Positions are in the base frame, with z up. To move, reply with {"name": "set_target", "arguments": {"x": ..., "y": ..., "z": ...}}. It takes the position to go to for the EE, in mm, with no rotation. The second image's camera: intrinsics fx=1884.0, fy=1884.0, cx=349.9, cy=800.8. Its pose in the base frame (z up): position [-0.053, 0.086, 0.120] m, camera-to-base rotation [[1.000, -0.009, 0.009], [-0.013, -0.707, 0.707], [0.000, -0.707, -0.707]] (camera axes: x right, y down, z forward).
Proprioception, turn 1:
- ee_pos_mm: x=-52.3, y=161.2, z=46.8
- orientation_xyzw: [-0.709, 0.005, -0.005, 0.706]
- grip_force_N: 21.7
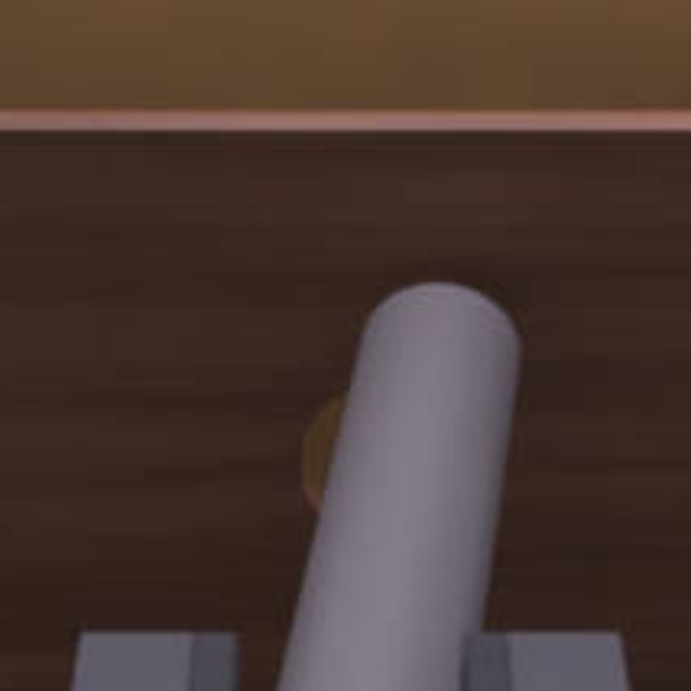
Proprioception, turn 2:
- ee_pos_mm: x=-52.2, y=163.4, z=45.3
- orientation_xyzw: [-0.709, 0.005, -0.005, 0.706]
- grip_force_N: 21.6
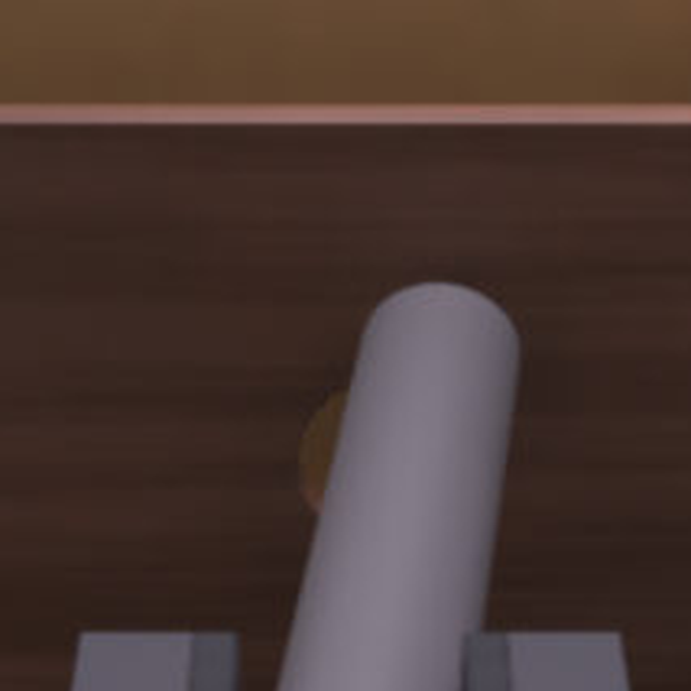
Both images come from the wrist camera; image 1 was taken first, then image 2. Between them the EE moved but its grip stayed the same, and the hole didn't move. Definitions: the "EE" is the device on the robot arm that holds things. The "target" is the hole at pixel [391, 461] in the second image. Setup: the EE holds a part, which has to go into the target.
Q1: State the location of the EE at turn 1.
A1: x=-52.3, y=161.2, z=46.8

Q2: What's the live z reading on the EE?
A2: 45.3

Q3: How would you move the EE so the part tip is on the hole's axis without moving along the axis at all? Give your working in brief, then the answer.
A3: Now at x=-52.2, y=163.4, z=45.3
Move by x=-3.5, y=0.0, z=-10.8
x: -52.2 - 3.5 = -55.7
y: 163.4 + 0.0 = 163.4
z: 45.3 - 10.8 = 34.5
Answer: {"name": "set_target", "arguments": {"x": -55.7, "y": 163.4, "z": 34.5}}

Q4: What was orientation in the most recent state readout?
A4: [-0.709, 0.005, -0.005, 0.706]

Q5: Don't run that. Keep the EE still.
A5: {"name": "set_target", "arguments": {"x": -52.2, "y": 163.4, "z": 45.3}}
